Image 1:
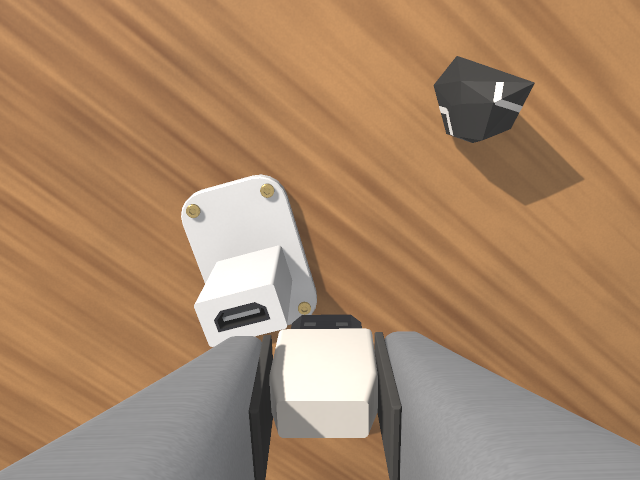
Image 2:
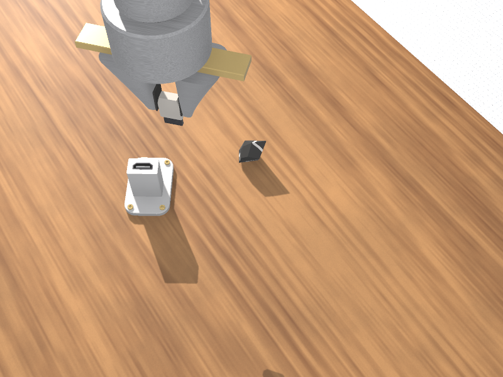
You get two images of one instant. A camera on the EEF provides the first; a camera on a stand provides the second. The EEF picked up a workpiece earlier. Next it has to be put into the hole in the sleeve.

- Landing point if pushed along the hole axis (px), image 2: (179, 154)
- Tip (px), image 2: (174, 122)
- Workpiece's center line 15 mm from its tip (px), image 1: (324, 365)
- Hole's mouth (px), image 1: (240, 316)
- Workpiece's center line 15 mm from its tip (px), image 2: (171, 109)
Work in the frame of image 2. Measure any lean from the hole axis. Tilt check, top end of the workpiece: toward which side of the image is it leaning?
Left
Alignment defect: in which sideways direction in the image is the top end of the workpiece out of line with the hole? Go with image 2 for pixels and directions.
Left
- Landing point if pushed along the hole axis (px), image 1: (323, 254)
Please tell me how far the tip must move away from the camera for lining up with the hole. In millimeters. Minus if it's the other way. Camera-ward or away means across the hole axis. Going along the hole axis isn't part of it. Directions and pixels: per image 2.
-4.5
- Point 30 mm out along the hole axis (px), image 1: (222, 375)
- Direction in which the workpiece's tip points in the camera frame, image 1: [0.03, -0.32, 0.95]
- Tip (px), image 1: (326, 324)
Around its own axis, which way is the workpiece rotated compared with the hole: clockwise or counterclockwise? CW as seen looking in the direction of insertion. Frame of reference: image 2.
Clockwise
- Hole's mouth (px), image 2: (142, 166)
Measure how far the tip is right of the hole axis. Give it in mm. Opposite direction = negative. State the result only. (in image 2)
30.4
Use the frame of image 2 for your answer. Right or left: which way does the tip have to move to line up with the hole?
Left
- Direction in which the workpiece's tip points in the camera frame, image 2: [0.03, 0.54, 0.84]
